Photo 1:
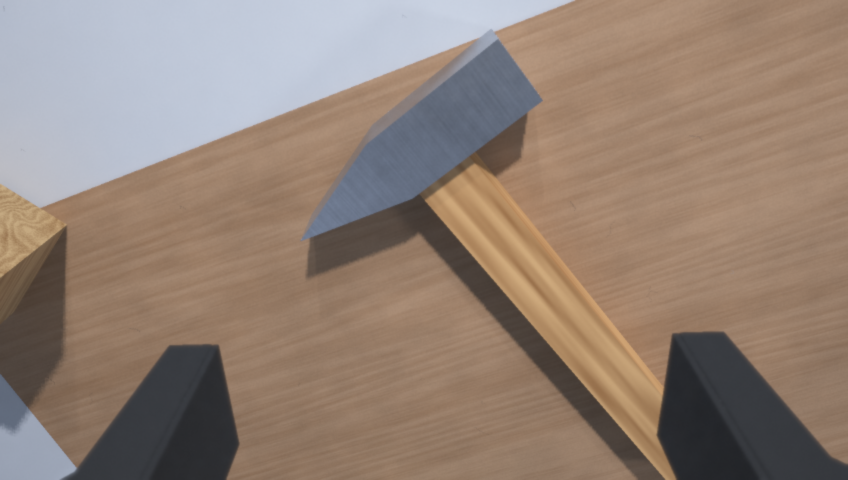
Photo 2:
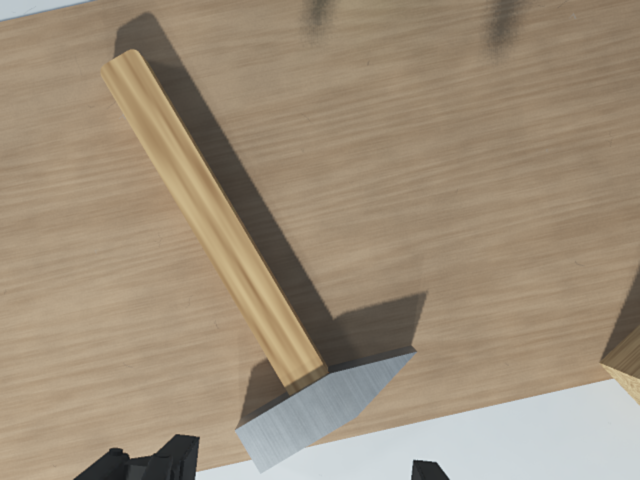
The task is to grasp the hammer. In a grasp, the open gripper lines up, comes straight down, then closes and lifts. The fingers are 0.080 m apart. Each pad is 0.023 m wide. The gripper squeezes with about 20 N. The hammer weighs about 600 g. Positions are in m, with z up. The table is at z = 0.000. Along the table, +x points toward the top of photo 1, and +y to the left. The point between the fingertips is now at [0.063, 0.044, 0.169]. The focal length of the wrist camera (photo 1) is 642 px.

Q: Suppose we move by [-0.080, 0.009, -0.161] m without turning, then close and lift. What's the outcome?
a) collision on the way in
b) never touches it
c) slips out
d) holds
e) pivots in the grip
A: a

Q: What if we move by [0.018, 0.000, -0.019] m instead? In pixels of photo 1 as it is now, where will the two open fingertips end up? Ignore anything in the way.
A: [245, 264] and [647, 252]

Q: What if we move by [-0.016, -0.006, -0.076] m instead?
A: [327, 276] and [591, 269]

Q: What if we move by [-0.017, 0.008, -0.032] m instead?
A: [242, 366] and [573, 358]

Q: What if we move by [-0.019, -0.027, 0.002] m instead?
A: [375, 478] and [789, 470]

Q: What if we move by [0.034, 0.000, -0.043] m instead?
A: [265, 150] and [624, 138]
